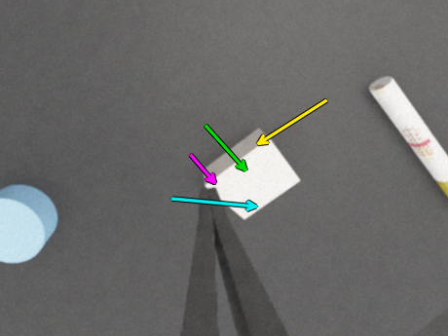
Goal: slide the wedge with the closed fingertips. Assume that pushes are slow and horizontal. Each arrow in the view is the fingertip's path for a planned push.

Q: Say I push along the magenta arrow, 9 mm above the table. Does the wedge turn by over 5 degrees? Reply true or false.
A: true
